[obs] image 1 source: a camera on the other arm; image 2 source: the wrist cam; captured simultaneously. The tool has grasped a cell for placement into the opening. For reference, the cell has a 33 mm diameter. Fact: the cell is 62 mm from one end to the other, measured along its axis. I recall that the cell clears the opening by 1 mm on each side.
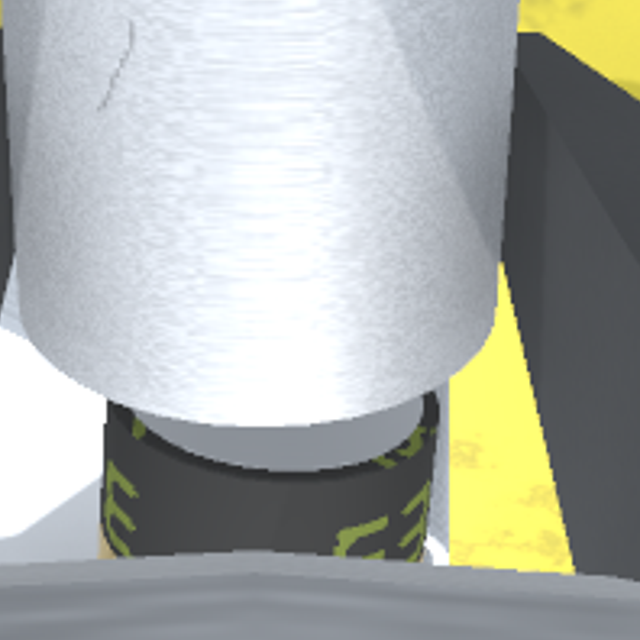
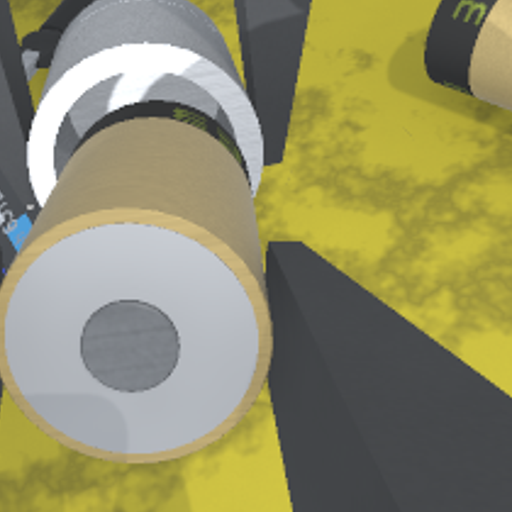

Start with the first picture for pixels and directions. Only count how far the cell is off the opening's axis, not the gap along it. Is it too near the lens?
No
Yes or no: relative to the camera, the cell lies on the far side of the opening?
Yes
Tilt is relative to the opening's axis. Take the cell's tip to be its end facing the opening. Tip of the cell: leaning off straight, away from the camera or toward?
Away
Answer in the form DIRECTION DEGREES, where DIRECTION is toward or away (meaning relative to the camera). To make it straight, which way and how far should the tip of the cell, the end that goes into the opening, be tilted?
toward 6
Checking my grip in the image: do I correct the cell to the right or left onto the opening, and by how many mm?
Left, 1.6 mm
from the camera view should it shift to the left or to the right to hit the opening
to the left
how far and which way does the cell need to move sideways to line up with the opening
1.6 mm left
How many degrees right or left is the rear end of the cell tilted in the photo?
4° left.
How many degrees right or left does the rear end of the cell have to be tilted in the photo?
4° right.
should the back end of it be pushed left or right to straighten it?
right
